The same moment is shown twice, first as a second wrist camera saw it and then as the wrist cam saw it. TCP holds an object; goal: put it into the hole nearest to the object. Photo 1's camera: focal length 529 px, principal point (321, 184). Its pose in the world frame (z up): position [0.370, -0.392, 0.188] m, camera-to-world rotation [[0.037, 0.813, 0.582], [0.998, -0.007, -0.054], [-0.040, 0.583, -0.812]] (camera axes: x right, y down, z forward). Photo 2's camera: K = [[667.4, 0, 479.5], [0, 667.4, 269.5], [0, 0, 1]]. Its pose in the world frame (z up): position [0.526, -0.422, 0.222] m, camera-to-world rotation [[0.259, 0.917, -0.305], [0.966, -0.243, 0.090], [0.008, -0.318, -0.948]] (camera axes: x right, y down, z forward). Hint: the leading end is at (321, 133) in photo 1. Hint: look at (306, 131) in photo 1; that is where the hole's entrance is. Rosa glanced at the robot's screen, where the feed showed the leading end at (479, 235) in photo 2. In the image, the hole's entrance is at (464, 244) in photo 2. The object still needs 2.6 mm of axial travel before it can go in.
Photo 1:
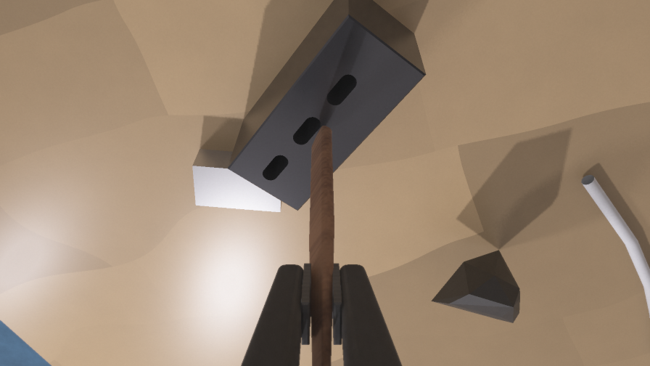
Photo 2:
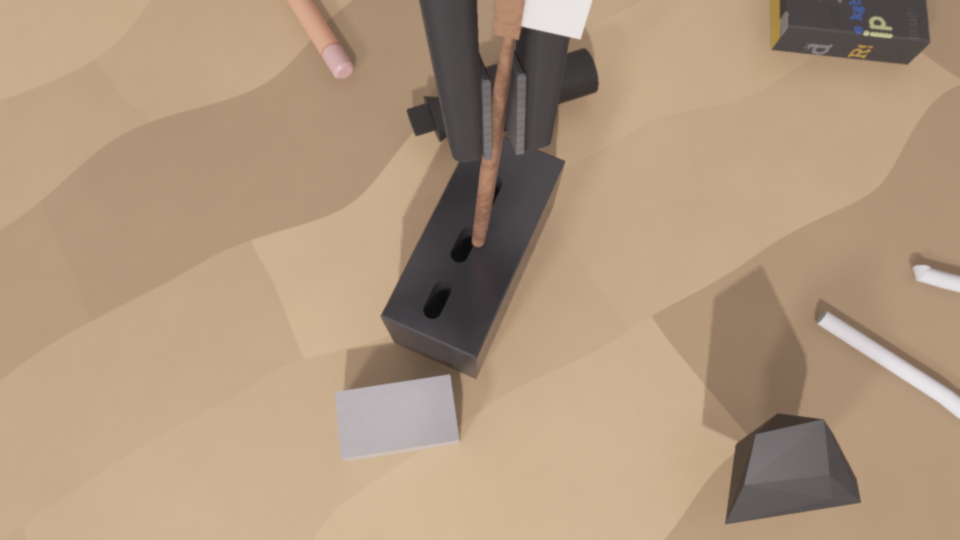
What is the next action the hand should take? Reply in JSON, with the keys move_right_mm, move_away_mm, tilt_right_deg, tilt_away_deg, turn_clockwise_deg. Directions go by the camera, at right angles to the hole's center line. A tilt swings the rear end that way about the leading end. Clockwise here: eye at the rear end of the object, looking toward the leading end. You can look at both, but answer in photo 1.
{"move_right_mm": -4.9, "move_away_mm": 1.3, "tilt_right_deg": -2, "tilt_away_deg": -1, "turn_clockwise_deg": 11}
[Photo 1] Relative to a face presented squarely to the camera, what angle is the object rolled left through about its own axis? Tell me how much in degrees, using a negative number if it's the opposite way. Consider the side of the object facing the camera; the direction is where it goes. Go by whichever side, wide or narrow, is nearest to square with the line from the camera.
-25
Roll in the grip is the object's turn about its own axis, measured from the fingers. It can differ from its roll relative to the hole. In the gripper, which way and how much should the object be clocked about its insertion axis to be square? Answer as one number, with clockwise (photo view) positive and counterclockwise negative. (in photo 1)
-25°
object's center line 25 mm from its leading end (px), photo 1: (321, 178)
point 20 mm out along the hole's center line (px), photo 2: (462, 218)
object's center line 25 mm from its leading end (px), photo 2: (484, 201)
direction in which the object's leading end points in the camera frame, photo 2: [-0.05, 0.31, 0.95]
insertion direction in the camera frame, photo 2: [-0.01, 0.32, 0.95]
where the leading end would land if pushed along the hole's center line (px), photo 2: (479, 238)
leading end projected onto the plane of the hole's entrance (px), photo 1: (321, 129)
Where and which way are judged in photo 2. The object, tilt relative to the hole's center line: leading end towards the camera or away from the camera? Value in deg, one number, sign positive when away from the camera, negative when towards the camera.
+1
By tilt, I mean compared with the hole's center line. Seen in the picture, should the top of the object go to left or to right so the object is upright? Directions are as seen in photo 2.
left
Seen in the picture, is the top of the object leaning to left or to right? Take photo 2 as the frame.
right
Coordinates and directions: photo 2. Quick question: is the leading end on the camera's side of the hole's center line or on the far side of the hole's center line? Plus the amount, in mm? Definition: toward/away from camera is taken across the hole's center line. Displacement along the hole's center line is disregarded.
2 mm to the far side
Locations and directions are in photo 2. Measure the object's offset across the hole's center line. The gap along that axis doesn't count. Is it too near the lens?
No
